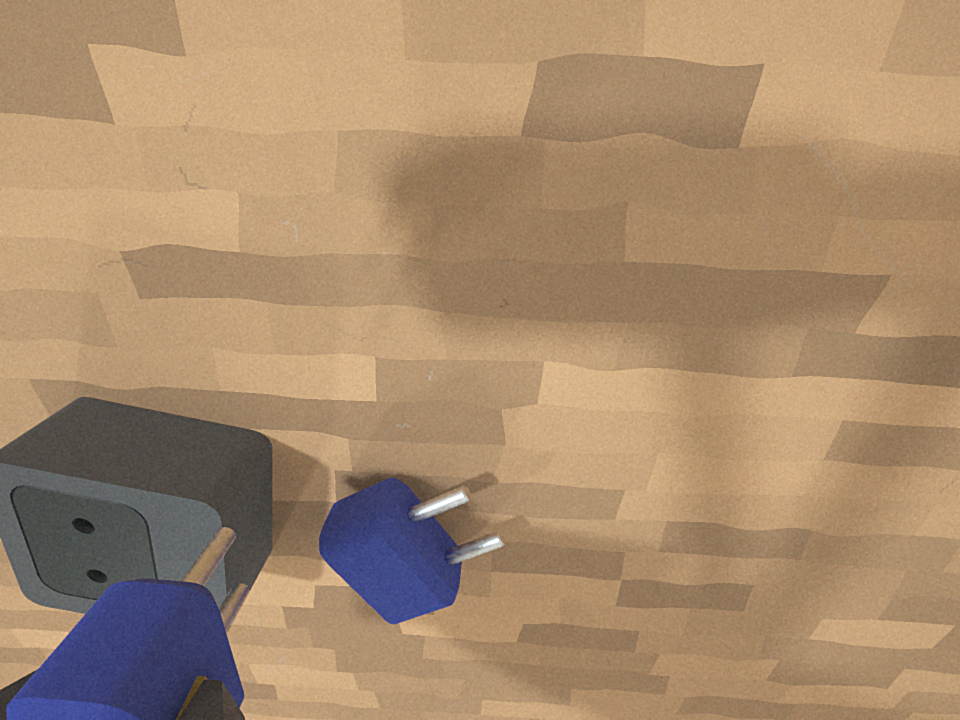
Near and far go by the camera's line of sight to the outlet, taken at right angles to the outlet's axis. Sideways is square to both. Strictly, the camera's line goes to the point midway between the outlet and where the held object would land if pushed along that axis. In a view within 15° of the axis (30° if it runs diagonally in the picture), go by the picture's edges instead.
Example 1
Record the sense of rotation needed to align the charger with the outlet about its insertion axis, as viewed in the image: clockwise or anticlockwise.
clockwise
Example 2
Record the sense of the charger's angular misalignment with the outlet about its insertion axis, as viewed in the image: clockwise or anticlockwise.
anticlockwise
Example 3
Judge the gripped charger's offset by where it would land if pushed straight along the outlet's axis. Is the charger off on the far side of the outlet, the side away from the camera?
No
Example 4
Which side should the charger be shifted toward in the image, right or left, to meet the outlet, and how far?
Left, 28.4 mm
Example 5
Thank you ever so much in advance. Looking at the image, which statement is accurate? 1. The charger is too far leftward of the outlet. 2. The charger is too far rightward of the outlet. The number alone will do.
2
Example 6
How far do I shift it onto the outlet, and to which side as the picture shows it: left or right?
28.4 mm to the left
